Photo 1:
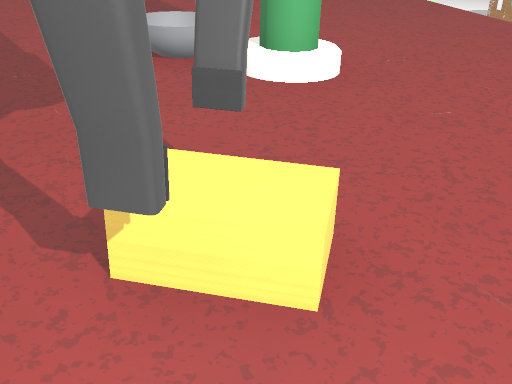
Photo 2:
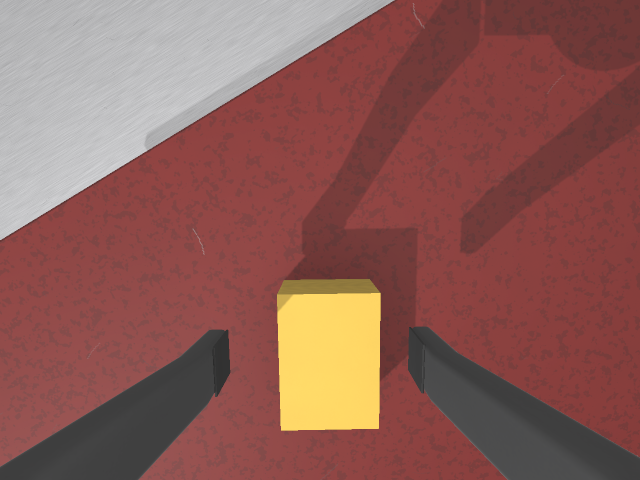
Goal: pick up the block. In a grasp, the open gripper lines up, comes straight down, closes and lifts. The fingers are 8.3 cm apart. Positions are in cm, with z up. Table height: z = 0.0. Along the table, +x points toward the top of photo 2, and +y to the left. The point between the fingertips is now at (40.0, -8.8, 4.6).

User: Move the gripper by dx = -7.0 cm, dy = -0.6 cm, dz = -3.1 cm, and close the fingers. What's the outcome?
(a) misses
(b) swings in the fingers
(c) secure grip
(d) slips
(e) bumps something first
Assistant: a

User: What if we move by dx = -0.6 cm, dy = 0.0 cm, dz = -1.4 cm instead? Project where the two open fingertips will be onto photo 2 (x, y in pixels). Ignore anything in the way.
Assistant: (238, 347) and (398, 345)

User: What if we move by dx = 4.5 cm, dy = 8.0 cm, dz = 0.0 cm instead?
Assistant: (46, 255) and (233, 253)
